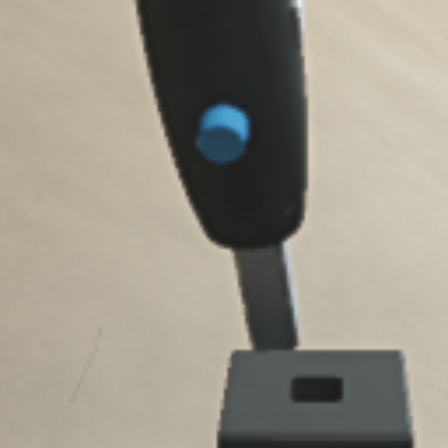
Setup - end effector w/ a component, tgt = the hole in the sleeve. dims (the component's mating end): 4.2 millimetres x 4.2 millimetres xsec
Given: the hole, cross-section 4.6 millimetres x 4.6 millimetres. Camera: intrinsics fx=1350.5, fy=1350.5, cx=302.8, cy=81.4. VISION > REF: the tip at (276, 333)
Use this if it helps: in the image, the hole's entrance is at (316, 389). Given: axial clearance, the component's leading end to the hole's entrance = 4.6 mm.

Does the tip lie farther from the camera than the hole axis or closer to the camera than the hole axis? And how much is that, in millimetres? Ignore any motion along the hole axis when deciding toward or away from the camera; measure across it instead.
1.2 mm farther
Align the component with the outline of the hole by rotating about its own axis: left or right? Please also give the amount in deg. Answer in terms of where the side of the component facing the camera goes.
Unclear from this view: somewhere between 6° left and 28° right. A closer look or another angle would help.
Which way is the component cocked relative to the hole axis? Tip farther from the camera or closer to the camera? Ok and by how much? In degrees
19° farther
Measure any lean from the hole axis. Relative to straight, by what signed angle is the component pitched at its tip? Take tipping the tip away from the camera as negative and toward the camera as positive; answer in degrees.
-19°
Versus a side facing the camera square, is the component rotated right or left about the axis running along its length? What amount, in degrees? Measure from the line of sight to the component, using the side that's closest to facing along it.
Unclear from this view: somewhere between 38° left and 5° left. I'd look again from closer, or from another side.
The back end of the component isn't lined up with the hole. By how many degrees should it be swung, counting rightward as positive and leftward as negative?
+6°
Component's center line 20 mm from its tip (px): (242, 144)
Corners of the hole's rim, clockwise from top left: (290, 376), (343, 376), (343, 401), (288, 401)
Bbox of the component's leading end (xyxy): [250, 314, 301, 352]
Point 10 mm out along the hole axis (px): (315, 279)
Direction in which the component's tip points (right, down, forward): [0.12, 0.83, 0.54]
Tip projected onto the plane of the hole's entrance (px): (277, 383)
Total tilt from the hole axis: 20°
